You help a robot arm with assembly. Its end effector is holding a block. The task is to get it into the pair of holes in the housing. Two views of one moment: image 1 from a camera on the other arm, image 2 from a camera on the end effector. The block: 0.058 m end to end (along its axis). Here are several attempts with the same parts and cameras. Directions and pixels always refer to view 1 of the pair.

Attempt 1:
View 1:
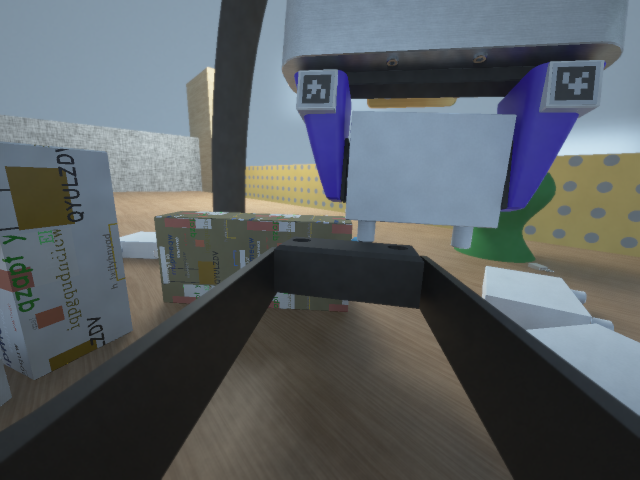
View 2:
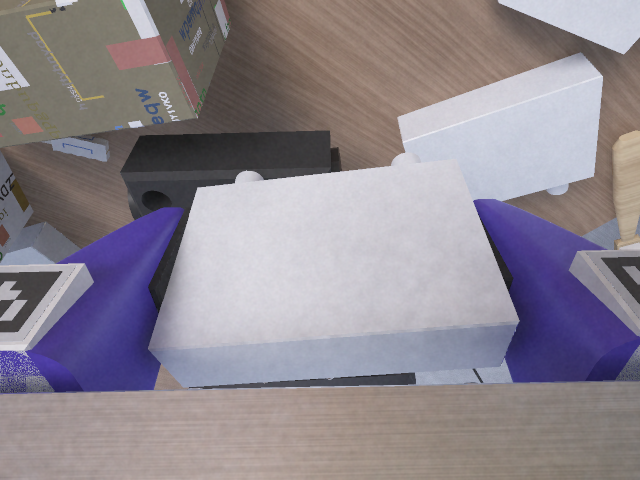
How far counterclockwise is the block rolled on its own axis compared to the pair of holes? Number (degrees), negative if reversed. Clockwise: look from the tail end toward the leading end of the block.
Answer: 6.0
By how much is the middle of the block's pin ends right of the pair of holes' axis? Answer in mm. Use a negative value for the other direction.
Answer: 29.8
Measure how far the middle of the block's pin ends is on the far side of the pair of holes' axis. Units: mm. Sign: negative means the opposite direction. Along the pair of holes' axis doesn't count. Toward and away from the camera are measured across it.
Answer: 11.2
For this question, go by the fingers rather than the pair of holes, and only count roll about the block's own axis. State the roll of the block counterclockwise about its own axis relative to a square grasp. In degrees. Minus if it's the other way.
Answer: 6.0
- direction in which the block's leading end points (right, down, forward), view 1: [-0.05, 0.98, 0.18]
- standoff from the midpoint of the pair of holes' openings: 0.3 mm

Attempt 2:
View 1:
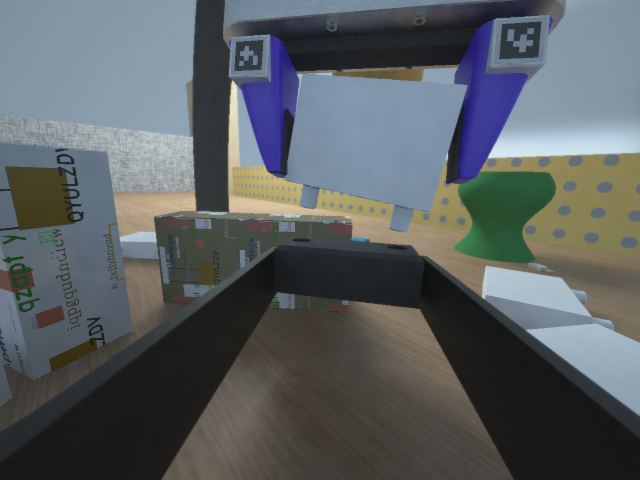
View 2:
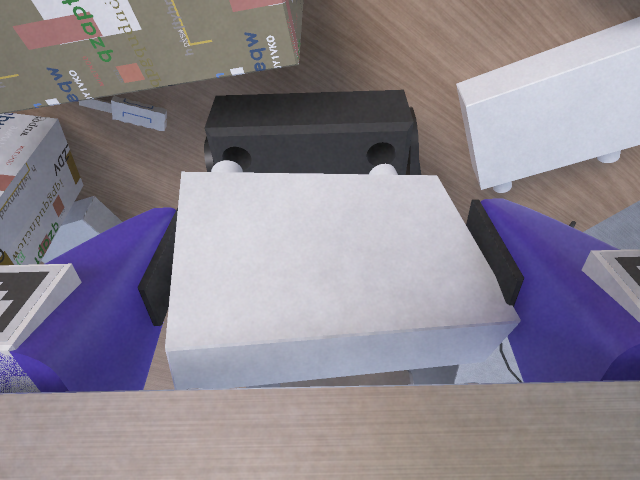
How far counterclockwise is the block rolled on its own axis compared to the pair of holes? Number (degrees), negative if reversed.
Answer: -10.5
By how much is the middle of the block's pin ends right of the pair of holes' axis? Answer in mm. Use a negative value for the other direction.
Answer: 0.2
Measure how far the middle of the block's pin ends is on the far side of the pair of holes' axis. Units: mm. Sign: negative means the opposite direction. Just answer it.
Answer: 2.8
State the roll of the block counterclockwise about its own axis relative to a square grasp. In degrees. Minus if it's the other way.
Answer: -10.5
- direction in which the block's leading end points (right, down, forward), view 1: [-0.20, 0.95, 0.22]
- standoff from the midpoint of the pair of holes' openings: 11.7 mm

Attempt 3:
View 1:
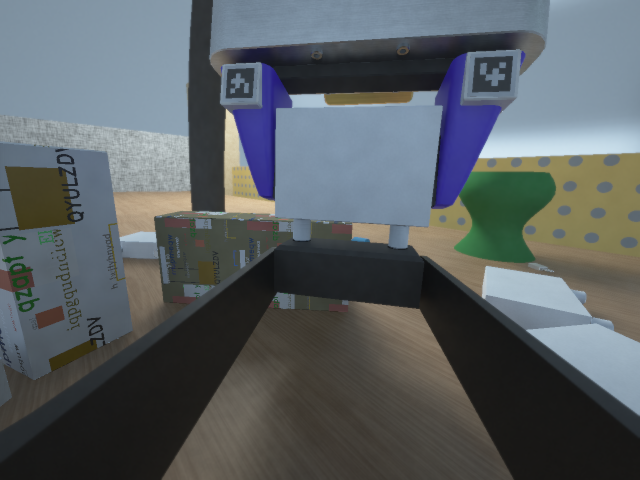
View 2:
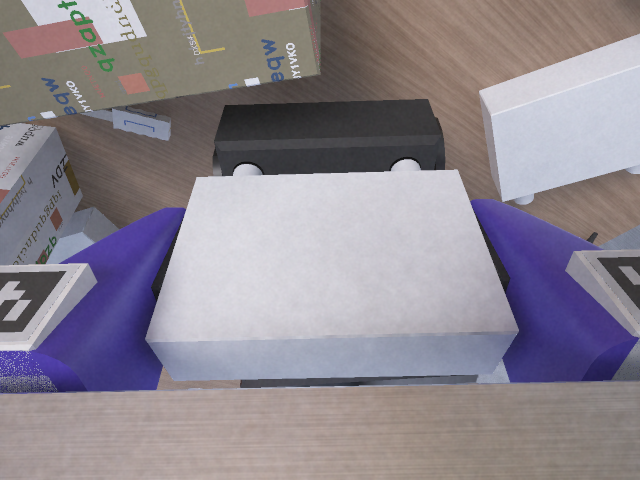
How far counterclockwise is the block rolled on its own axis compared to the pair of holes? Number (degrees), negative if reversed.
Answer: 0.0
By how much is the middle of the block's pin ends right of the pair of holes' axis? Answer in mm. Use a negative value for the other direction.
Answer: 0.0
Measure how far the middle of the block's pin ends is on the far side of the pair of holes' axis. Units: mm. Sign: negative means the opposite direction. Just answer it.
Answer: 0.0
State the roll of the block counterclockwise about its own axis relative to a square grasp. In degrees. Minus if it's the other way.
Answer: 0.0
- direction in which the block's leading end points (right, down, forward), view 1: [-0.04, 0.98, 0.18]
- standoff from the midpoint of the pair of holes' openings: 0.2 mm

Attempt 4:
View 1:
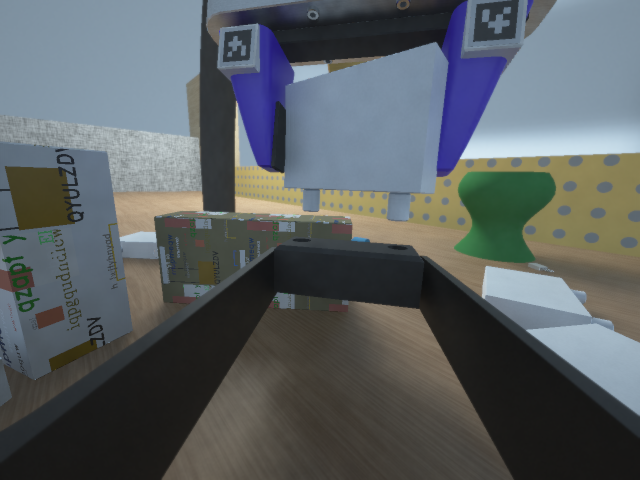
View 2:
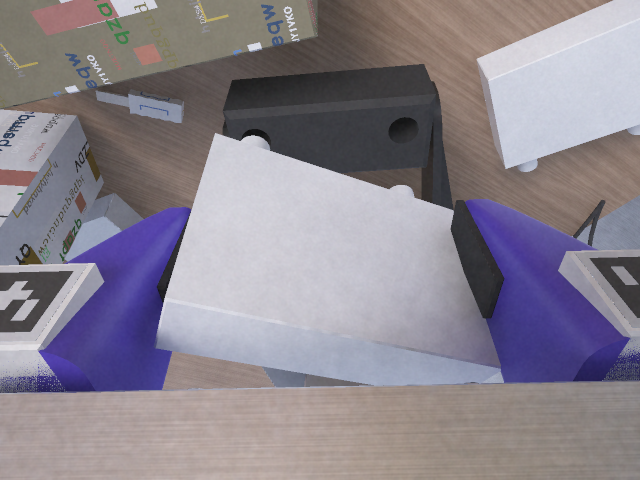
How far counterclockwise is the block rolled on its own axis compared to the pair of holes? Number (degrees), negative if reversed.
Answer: -26.9
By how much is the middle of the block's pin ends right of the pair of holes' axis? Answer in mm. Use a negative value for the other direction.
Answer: -0.3
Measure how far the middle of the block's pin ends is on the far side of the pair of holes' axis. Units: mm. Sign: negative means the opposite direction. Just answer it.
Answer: -3.1
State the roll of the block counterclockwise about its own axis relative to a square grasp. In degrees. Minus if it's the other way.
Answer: -23.9
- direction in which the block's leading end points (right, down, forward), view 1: [-0.04, 0.98, 0.18]
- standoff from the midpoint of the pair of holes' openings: 13.7 mm

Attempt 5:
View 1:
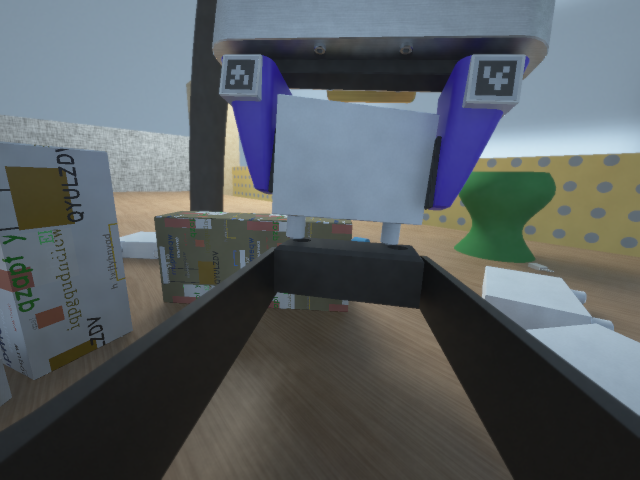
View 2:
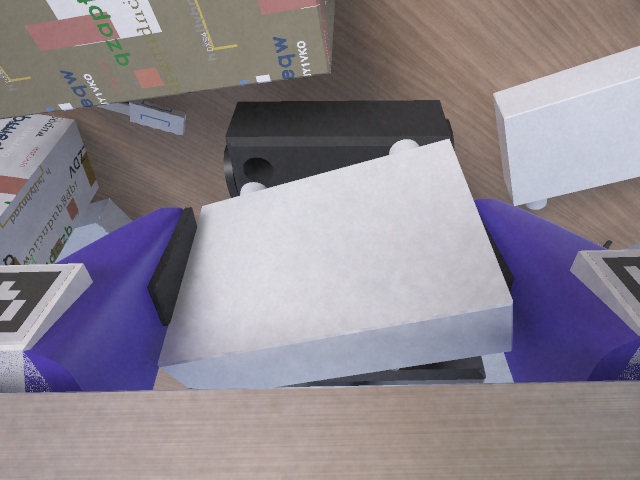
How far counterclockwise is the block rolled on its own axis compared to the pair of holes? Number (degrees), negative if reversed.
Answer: 16.9
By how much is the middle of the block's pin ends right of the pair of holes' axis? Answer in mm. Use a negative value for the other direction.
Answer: -2.5
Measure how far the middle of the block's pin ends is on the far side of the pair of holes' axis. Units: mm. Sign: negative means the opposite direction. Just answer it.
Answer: 0.5
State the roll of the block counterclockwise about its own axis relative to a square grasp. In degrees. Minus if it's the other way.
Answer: 16.9
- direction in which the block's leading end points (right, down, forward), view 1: [-0.09, 0.98, 0.19]
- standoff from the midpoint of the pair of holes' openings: 1.3 mm

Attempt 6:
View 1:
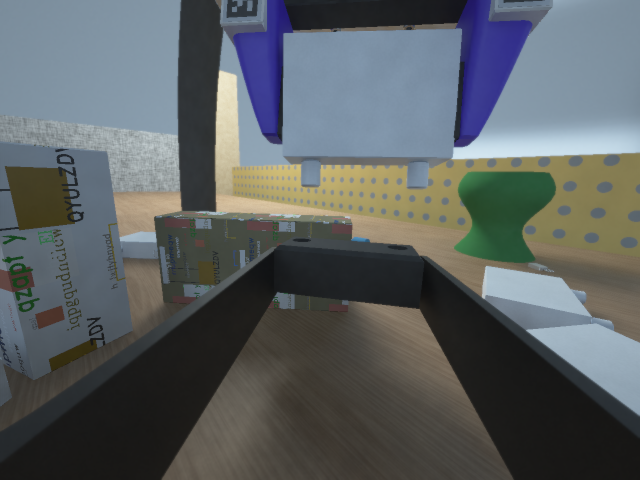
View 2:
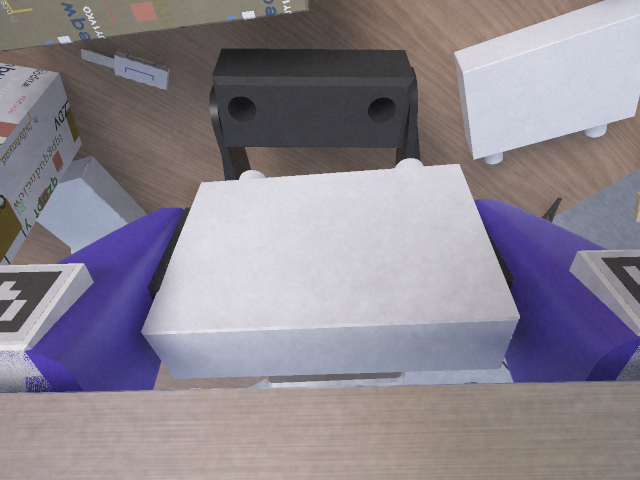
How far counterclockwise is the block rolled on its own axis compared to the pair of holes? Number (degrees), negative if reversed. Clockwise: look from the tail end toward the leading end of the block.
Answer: 6.6
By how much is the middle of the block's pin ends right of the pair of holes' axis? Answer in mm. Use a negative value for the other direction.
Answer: 4.9
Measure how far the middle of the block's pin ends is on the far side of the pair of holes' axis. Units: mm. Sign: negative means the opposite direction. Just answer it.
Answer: -5.9
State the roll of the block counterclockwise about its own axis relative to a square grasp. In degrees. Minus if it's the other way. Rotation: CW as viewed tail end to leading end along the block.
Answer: 4.2
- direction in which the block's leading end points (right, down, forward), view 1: [-0.02, 0.99, 0.10]
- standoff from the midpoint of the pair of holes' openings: 26.0 mm
